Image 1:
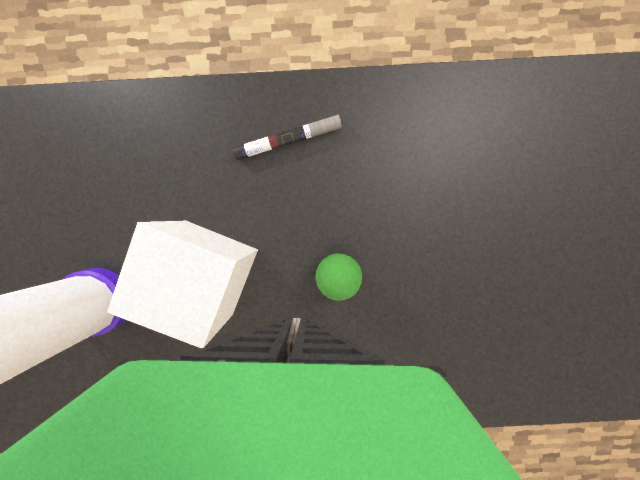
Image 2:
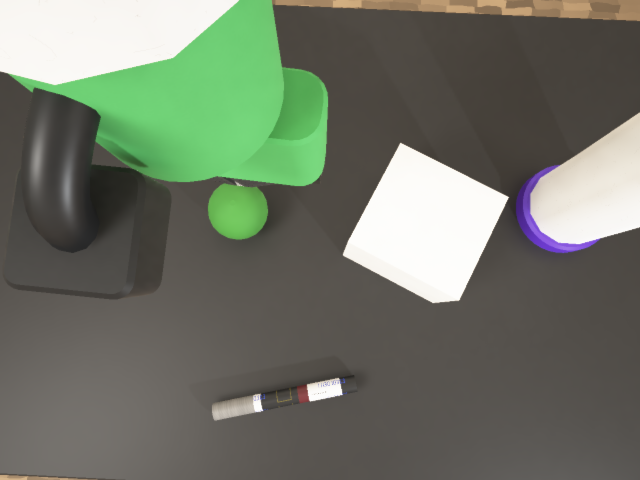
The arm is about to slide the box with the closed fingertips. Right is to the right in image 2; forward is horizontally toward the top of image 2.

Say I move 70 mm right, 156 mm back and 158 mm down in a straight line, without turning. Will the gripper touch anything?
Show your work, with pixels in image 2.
Path of the gripper's tip: (241, 181) to (345, 403)
Height above the table: 209 mm to 52 mm
Nothing is in the way.
Answer: No
